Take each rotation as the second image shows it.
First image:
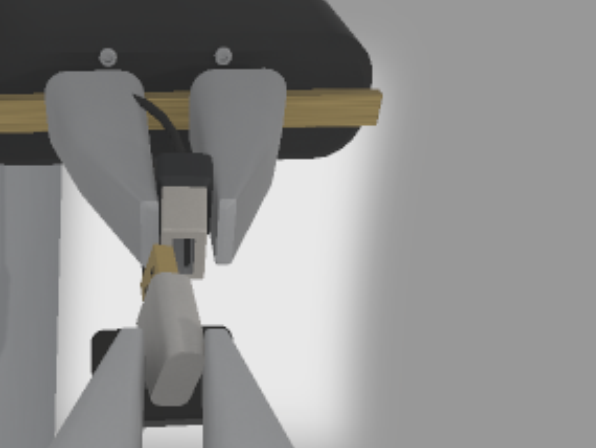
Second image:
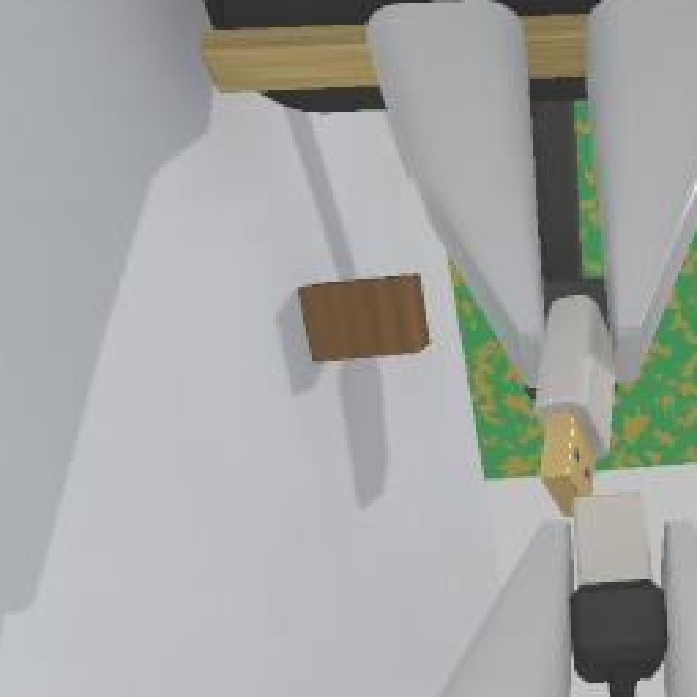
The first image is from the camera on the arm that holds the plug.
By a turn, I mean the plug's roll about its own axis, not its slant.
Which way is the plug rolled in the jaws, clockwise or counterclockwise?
Counterclockwise
